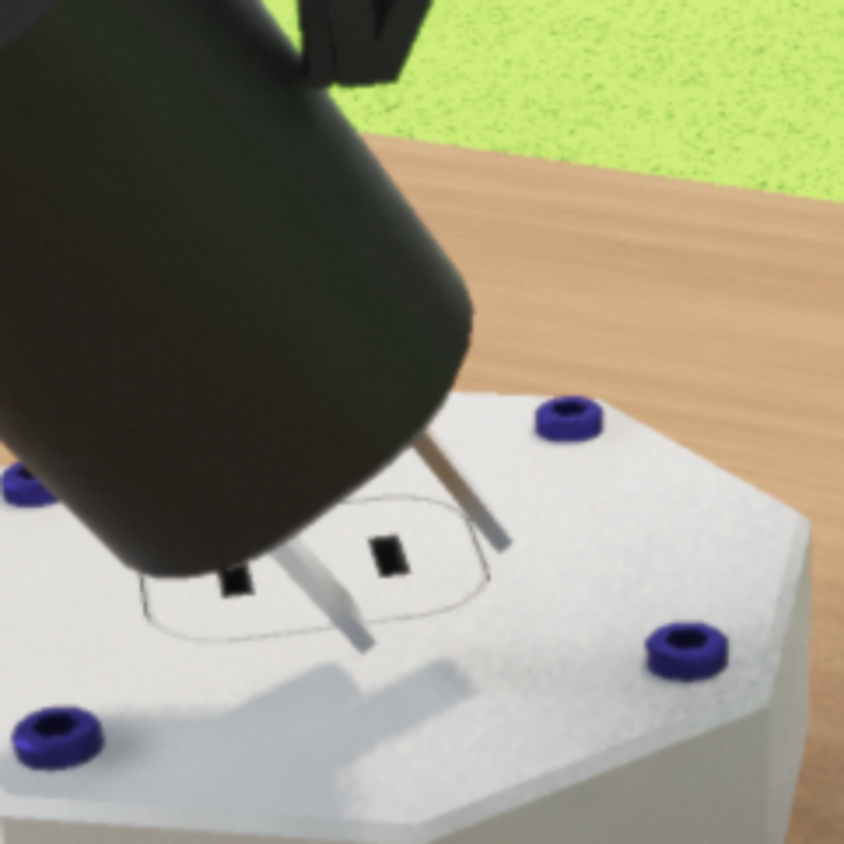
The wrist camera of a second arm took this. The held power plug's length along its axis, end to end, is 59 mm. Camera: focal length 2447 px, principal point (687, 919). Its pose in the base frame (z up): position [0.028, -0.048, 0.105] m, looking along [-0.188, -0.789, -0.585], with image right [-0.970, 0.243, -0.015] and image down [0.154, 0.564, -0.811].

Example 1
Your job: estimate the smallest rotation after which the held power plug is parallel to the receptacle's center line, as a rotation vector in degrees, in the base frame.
[13, -29, 0]
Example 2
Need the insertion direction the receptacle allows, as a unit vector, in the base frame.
[0.00, 0.00, -1.00]
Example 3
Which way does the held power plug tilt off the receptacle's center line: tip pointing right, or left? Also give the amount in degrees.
27.7° right
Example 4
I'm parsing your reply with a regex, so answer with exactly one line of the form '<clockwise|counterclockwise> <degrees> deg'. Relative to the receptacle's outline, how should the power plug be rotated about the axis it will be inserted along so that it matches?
clockwise 6.8 deg
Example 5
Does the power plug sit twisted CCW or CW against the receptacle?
It sits twisted 6.8° CCW.
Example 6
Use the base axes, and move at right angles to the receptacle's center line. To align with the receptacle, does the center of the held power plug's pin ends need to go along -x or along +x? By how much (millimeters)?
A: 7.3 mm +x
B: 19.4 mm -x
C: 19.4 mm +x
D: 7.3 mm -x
A
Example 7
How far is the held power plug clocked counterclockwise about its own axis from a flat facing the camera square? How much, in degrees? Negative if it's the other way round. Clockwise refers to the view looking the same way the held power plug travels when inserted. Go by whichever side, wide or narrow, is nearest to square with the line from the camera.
-6.7
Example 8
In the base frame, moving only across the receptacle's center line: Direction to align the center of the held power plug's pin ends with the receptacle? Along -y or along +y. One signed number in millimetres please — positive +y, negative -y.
-17.2
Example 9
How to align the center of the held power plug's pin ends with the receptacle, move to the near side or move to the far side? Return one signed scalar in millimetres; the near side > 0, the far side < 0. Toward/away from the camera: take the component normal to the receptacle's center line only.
-16.5
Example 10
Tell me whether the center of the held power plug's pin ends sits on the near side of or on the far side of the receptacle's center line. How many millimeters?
16.5 mm to the near side
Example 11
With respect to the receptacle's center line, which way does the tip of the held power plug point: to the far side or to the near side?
far side
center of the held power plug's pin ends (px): (427, 578)
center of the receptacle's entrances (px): (312, 565)
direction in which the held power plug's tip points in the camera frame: [0.43, 0.50, 0.75]
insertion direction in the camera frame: [0.02, 0.81, 0.58]
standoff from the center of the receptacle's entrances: 6.5 mm
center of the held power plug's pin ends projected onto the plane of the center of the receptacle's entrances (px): (433, 654)
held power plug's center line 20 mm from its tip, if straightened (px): (405, 326)
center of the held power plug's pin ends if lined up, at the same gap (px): (303, 493)
